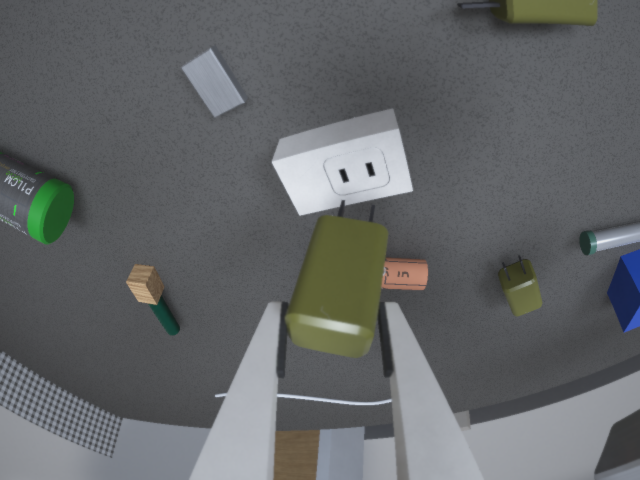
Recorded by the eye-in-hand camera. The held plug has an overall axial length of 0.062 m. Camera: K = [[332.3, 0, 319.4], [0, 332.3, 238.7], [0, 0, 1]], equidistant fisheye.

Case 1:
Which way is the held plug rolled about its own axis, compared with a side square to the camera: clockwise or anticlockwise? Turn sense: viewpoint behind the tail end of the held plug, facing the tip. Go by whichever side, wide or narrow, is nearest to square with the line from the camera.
anticlockwise

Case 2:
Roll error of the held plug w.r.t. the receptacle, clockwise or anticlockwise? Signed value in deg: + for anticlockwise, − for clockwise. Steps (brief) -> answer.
Across its tip, its midline runs from (341, 204) to (374, 210)
Matched to the receptacle, that would run from (342, 208) to (374, 205)
So it's rolled about 20° clockwise
Answer: -20

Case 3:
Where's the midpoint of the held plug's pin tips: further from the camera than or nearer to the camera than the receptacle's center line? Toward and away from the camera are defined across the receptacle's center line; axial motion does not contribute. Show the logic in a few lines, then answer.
Tip at (357, 207), receptacle at (357, 172)
Gap along the axis ≈ 19.8 mm
Pushed straight in, it lands at (357, 180)
Its miss has a component of 7.5 px further from the camera
Scale that way ≈ 1.75 px/mm
Offset = 7.5 / 1.75 = 4.3 mm
Answer: further

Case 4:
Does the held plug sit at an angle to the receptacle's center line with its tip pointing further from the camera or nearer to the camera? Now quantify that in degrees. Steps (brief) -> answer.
Tip at (357, 207)
50 mm back along its center line: (334, 309)
If it were straight, that would be at (358, 308)
The difference has a component of 3.3 px further from the camera
At about 1.62 px/mm, that's 3.3 / 1.62 = 2.0 mm
Its tail end leans asin(2.0 / 50) = 2° that way, so its tip points nearer to the camera
Answer: 2 deg nearer

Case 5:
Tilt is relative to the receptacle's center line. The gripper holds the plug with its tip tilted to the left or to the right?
The tip is tilted to the right.
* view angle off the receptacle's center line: 34 deg
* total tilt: 9 deg
